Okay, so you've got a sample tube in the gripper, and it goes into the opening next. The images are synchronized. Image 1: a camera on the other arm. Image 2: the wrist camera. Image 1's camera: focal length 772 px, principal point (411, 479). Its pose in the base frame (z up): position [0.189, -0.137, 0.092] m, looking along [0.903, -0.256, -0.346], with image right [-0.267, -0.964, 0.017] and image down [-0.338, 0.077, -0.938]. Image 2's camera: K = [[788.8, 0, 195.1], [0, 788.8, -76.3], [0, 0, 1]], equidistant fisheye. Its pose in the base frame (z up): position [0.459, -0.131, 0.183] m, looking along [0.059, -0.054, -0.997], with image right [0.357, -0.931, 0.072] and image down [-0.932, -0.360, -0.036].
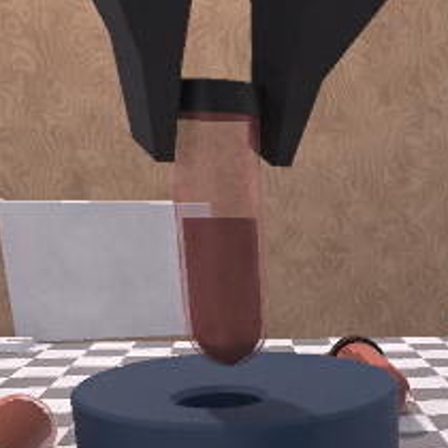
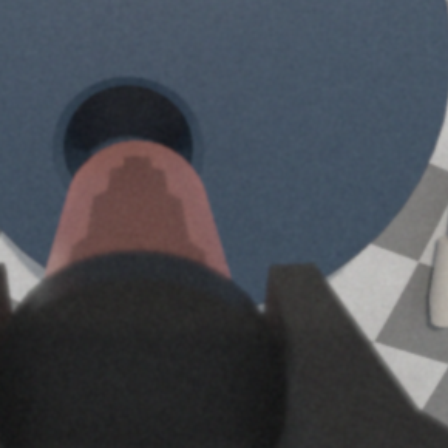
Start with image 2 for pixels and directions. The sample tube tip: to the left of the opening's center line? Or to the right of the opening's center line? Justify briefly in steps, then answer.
Tip at (136, 190), opening at (128, 151)
Gap along the axis ≈ 10.3 mm
Pushed straight in, it lands at (136, 175)
Its miss has a component of 9.4 px right
Scale that way ≈ 5.2 px/mm
Offset = 9.4 / 5.2 = 1.8 mm
Final answer: Right
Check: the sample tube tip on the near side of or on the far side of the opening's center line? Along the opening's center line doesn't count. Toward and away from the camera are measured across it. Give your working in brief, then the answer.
Image 2: tip at (136, 190), opening at (128, 151)
Image 1: tip at (229, 364), opening at (219, 396)
Let g be the gap along the axis, d the offset away from image 2's camera, and s the offset to the right in image 2
s ≈ 1.8 mm
In image 2 it looks 7.2 mm out along the axis: 0.25 g + 0.97 d - 0.02 s = 7.2
In image 1 it looks 9.1 mm out along the axis: 0.97 g - 0.22 d + 0.08 s = 9.1
Solving: g = 10.3 mm, d = 4.8 mm
Final answer: Far side
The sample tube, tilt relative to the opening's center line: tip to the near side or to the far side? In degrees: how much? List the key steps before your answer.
If it were straight, the sample tube would be seen about 17° from end-on
It's seen about 17° from end-on
Its back end leans 17 - 17 = 0°
Final answer: 0°
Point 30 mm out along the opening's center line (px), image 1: (212, 294)
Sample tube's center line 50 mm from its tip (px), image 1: (217, 181)
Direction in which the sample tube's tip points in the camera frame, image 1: [-0.02, 0.94, 0.34]
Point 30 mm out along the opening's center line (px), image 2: (125, 198)
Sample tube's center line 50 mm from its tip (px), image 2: (137, 308)
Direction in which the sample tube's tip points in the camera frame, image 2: [-0.07, 0.04, 1.00]
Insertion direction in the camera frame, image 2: [-0.07, 0.04, 1.00]
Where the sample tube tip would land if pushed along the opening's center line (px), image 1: (231, 398)
